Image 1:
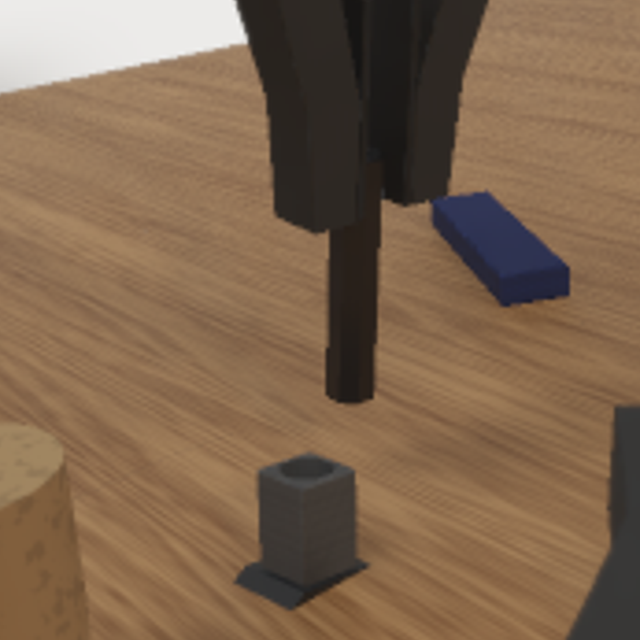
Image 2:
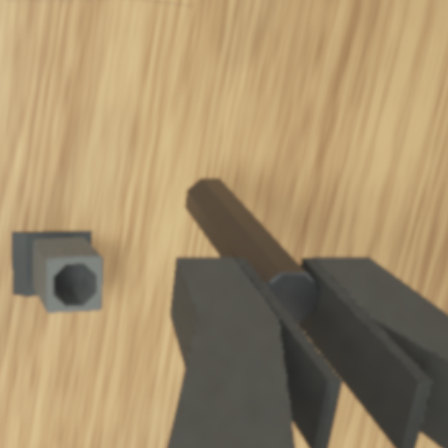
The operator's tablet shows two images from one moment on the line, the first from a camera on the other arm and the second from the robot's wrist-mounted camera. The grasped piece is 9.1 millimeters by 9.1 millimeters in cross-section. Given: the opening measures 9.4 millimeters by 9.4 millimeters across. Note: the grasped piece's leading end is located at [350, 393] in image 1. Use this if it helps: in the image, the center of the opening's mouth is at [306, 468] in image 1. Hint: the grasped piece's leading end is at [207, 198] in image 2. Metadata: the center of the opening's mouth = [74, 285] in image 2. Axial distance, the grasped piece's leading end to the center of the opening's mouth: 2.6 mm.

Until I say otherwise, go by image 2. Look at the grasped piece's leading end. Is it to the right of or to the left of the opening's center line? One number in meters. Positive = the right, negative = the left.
0.0265
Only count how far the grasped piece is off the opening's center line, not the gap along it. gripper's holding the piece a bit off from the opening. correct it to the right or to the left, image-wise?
to the left
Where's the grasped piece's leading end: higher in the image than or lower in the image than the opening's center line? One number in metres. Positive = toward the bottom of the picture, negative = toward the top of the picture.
-0.0188
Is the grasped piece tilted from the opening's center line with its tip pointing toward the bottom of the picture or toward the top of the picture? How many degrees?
up, 9.0 degrees
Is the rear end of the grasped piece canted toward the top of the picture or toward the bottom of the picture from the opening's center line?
down
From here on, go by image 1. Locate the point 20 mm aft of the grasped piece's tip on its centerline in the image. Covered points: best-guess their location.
[353, 296]
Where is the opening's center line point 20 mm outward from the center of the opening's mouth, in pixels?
[302, 355]
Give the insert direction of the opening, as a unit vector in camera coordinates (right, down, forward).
[0.01, 0.95, 0.32]
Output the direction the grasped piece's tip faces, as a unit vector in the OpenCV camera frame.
[-0.04, 0.88, 0.48]
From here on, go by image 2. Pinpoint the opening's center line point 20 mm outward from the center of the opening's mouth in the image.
[96, 314]
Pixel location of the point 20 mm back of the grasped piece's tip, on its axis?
[236, 234]
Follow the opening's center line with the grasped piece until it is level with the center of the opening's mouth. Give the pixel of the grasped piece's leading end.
[202, 196]
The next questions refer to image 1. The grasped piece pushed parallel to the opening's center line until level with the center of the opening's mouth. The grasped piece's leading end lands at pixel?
[350, 407]
